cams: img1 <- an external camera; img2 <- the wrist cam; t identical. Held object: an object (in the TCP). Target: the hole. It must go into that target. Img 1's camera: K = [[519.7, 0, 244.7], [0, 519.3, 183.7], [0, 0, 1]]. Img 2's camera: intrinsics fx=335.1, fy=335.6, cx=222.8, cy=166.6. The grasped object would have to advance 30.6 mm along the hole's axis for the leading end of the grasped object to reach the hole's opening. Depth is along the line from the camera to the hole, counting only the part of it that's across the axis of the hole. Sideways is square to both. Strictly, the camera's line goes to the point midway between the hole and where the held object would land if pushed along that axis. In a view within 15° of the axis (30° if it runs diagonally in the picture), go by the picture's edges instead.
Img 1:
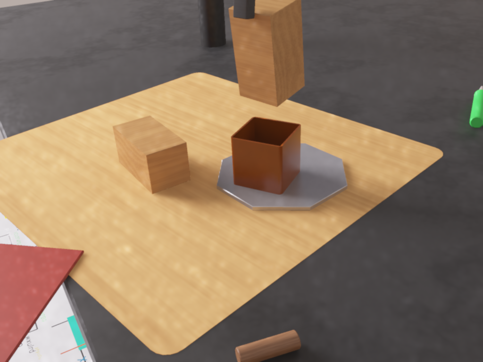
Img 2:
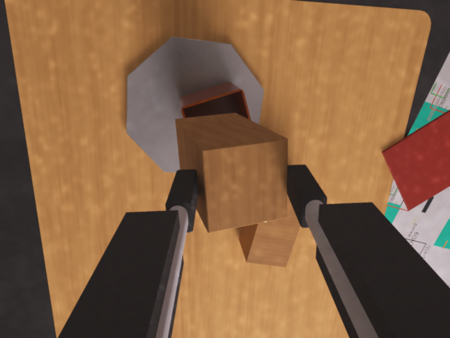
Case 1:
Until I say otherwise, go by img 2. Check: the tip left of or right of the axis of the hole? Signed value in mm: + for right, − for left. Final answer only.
-12.4

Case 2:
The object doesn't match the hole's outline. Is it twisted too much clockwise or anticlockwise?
clockwise

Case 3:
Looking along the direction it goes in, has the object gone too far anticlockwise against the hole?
No
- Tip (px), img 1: (272, 91)
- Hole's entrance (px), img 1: (266, 130)
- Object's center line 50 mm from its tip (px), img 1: (267, 33)
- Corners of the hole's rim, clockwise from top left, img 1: (231, 137), (254, 117), (299, 124), (280, 146)
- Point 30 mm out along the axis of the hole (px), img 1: (265, 97)
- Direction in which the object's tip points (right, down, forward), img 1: [0.11, 0.77, 0.63]
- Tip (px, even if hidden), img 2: (207, 145)
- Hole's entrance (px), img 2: (220, 128)
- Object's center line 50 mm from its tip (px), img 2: (231, 170)
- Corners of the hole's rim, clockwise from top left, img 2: (182, 108), (241, 90), (255, 146), (200, 164)
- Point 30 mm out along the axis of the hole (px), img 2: (226, 139)
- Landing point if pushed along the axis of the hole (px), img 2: (203, 133)
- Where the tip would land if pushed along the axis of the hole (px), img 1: (272, 124)

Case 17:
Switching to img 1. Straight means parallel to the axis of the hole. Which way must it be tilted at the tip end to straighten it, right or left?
left
